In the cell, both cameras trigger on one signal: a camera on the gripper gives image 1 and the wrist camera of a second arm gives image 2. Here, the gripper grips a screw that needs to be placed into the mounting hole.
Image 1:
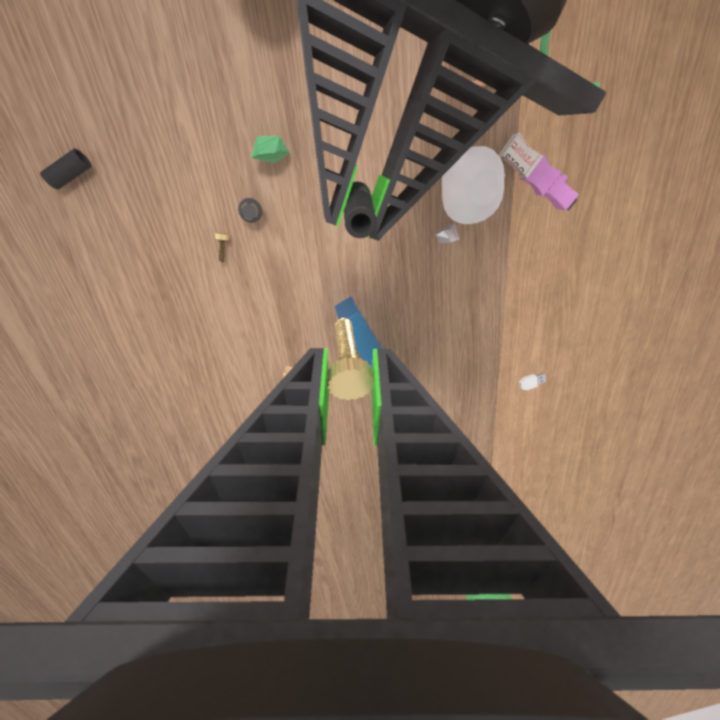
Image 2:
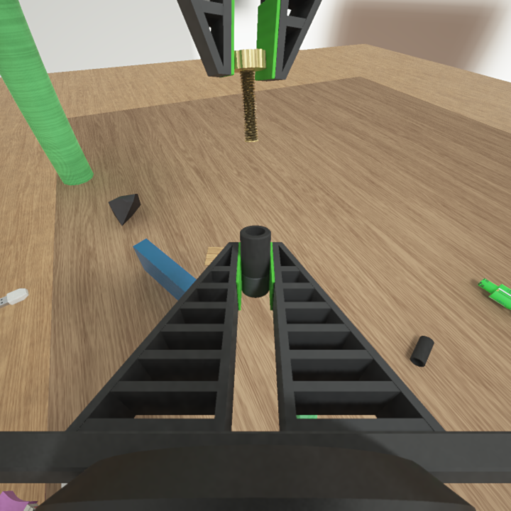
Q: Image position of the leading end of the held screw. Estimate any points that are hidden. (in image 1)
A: (343, 324)

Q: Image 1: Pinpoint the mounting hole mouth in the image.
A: (360, 223)

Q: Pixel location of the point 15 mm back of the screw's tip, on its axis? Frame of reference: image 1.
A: (347, 359)

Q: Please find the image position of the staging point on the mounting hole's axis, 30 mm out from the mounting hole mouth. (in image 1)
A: (367, 272)

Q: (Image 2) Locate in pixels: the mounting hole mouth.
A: (255, 231)

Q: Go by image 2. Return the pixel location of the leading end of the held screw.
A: (251, 141)

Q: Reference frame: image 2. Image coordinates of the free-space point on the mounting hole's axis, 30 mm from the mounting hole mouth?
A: (255, 128)

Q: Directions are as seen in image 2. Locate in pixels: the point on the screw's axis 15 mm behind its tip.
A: (248, 90)

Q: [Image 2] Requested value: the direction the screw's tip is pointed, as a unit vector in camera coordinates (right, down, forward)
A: [0.06, 0.86, 0.50]

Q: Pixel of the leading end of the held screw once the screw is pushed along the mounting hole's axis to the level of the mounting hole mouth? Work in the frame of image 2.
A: (252, 207)

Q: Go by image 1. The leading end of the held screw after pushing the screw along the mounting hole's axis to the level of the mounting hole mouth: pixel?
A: (341, 281)

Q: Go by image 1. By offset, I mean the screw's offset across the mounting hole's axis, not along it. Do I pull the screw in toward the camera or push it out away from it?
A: Pull it in toward the camera, 20.2 mm.

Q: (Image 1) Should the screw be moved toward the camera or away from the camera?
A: toward the camera

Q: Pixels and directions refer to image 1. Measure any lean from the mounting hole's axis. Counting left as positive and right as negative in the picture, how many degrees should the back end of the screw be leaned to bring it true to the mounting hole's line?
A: 3°

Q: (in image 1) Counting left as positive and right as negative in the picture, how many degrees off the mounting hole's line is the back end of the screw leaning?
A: -3°

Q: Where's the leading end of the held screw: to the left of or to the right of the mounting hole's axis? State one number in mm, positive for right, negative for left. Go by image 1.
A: -7.9

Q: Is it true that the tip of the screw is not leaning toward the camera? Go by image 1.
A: No
